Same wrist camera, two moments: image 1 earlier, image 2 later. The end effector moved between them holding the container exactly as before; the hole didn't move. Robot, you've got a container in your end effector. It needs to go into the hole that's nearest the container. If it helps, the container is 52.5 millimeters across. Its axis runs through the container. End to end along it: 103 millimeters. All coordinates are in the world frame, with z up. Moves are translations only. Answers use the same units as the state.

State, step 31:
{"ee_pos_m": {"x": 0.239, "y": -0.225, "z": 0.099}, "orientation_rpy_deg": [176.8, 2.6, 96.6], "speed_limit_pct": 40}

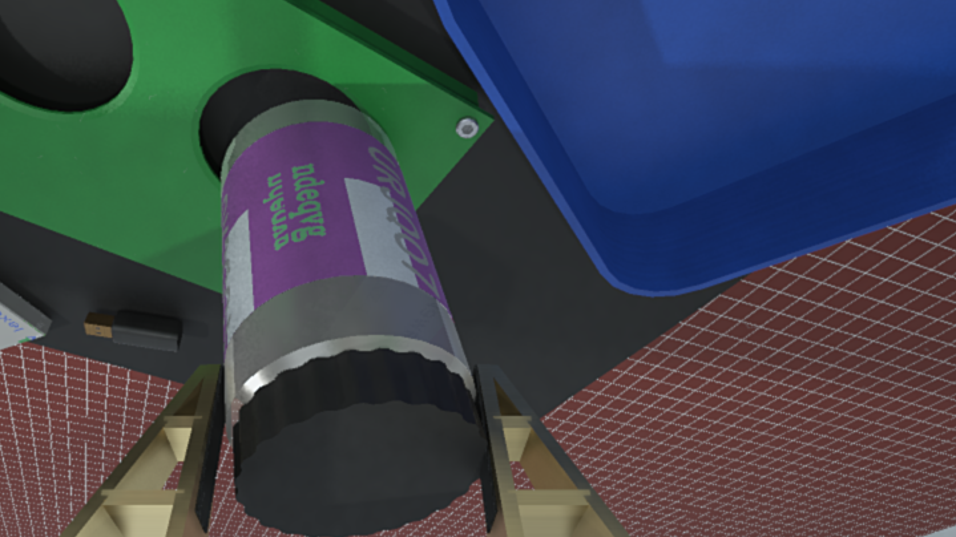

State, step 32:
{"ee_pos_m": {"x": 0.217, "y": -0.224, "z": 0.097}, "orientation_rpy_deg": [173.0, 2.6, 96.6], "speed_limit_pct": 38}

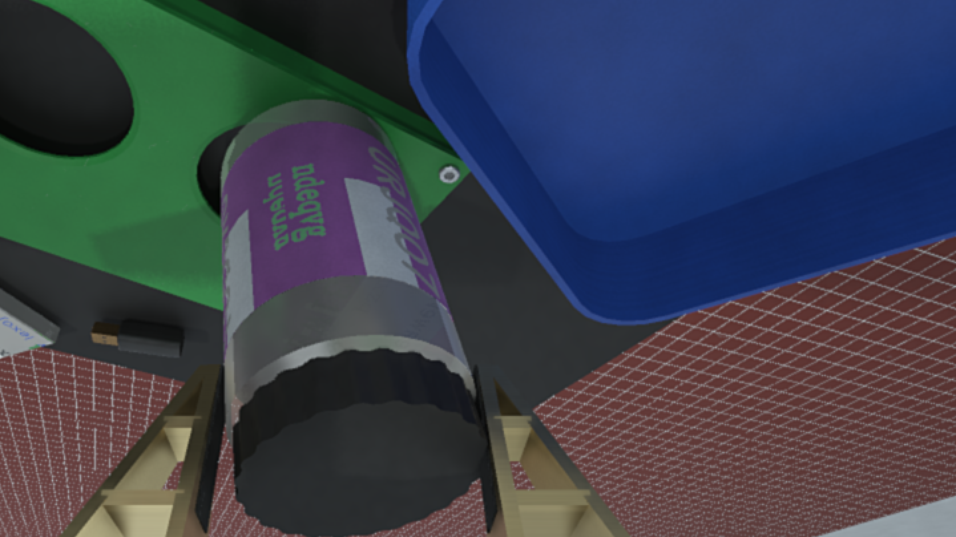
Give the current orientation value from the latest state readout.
[173.0, 2.6, 96.6]
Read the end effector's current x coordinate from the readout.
0.217
